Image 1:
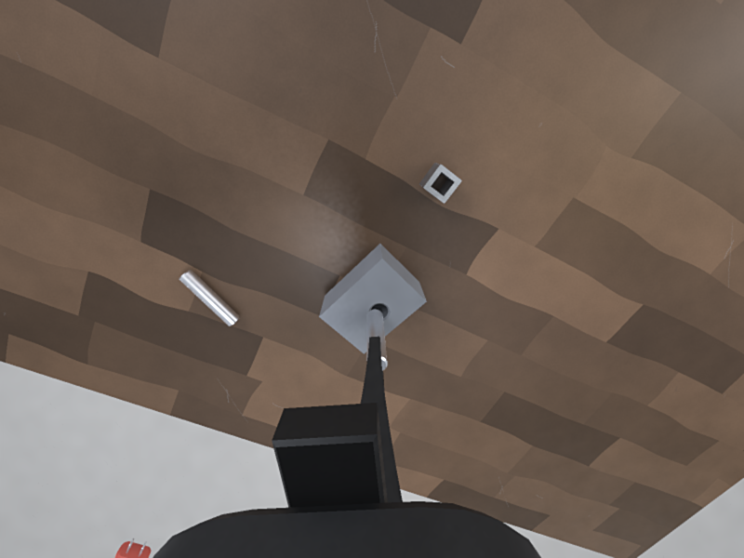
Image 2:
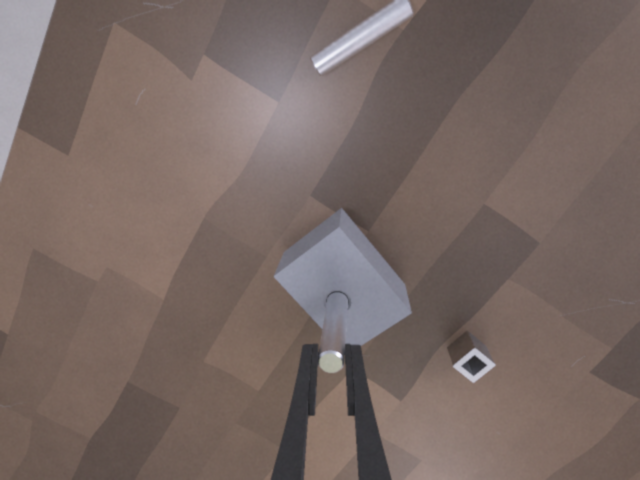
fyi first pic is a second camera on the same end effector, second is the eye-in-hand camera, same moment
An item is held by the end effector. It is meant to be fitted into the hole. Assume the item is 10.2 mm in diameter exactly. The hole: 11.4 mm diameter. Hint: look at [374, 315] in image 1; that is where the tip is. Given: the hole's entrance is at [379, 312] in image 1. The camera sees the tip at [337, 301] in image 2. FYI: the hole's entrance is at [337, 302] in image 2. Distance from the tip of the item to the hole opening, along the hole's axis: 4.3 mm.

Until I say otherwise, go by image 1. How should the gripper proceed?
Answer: Move the item 3.1 mm right. Then slide it straight in.
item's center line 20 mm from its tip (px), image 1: [375, 333]
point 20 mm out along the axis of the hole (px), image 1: [380, 328]
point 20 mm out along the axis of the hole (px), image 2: [335, 323]
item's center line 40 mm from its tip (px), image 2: [332, 349]
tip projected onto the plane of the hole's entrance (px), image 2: [337, 296]
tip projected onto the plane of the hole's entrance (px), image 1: [374, 312]
